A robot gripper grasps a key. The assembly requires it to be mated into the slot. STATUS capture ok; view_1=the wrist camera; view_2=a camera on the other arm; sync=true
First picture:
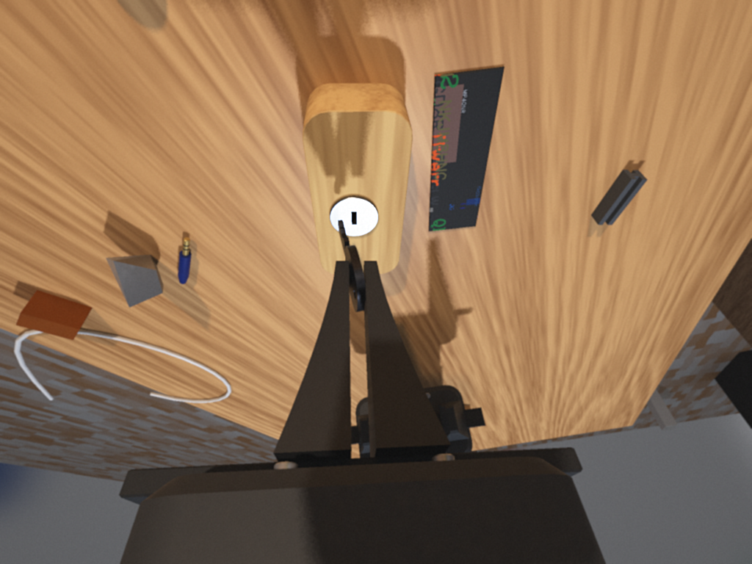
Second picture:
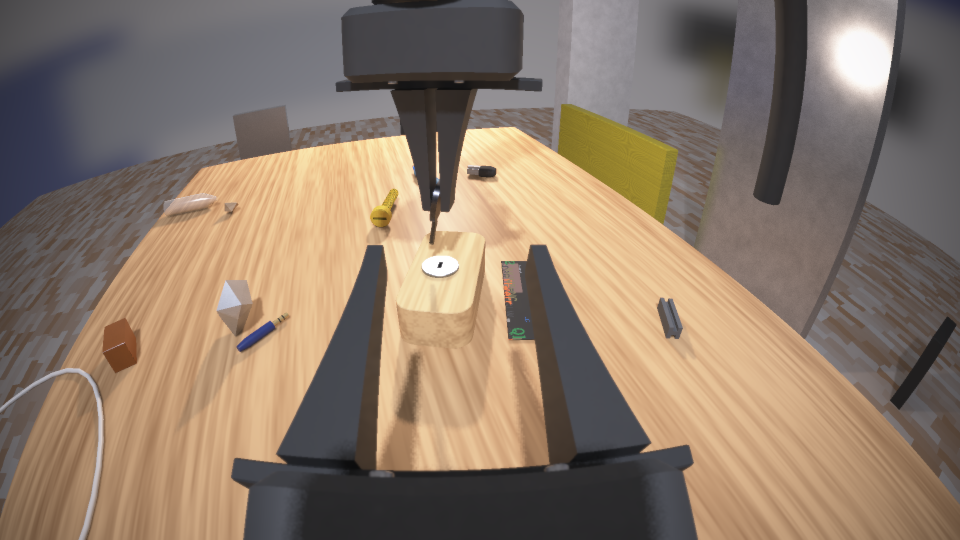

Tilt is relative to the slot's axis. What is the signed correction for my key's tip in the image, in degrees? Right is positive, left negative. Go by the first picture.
11°

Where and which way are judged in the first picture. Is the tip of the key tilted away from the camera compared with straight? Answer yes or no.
no

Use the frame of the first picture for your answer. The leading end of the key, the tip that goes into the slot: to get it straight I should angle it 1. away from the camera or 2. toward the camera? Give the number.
1

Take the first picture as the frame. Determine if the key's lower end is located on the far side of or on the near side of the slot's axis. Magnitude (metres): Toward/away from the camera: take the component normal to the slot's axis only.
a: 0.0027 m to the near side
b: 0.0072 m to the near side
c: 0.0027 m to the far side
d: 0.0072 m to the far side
b

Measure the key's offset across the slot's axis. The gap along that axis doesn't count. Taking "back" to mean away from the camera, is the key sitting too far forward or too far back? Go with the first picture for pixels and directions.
too far forward

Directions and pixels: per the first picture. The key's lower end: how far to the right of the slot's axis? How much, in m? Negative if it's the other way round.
-0.0067

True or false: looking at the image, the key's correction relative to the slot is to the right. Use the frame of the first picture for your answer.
True

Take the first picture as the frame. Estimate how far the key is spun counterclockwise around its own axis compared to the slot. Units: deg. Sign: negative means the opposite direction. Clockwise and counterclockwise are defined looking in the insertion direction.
-2

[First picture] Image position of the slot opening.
(354, 218)

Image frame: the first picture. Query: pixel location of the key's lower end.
(340, 221)

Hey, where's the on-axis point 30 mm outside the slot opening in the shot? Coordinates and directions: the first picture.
(355, 262)

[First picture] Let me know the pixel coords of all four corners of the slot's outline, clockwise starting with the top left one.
(350, 211), (357, 211), (357, 224), (351, 225)

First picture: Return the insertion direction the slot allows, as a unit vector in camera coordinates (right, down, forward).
[-0.06, -0.77, 0.64]

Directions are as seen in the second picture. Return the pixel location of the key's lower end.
(431, 243)

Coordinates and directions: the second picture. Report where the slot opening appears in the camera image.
(440, 265)

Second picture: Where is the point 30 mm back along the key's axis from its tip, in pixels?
(437, 204)

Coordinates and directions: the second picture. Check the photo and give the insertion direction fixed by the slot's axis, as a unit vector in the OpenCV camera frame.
[-0.01, 0.84, 0.54]

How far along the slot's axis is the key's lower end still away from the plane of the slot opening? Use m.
0.0111 m

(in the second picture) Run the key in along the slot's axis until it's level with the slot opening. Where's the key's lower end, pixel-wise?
(432, 258)

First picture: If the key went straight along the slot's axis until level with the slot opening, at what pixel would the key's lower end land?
(340, 206)
